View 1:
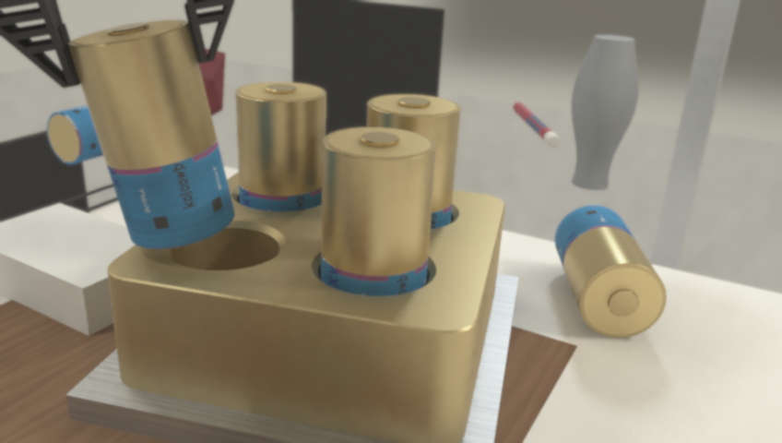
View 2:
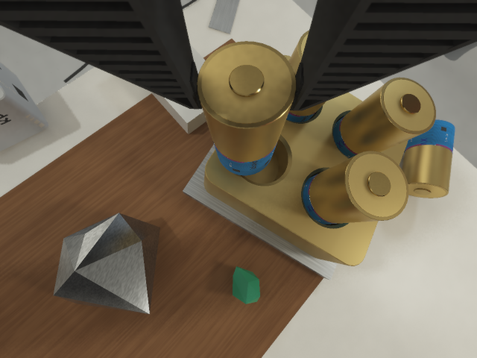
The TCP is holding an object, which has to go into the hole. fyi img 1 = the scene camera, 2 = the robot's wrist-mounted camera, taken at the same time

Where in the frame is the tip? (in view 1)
(183, 225)
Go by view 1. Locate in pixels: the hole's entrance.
(225, 243)
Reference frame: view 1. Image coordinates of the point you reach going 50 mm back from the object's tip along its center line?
(139, 70)
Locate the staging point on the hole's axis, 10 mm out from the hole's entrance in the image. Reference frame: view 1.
(224, 215)
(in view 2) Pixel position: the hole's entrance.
(262, 155)
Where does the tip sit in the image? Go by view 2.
(244, 148)
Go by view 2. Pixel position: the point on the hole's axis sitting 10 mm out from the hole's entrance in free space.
(267, 150)
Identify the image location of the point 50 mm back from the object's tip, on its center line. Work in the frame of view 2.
(246, 100)
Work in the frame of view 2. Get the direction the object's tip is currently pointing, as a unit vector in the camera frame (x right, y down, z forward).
[0.02, 0.23, 0.97]
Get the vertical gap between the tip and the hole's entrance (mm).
6.9 mm
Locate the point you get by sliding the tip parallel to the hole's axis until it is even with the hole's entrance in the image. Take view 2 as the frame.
(242, 152)
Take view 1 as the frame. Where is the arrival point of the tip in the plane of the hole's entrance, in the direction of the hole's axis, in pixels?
(185, 244)
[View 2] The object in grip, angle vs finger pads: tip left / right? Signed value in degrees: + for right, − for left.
0.0
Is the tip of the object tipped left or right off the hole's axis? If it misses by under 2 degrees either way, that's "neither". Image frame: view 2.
Right
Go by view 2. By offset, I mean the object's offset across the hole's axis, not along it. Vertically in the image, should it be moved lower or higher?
Lower
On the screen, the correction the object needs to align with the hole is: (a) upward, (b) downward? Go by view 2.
(b) downward
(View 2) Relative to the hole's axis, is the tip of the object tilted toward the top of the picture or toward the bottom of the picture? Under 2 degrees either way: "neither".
neither
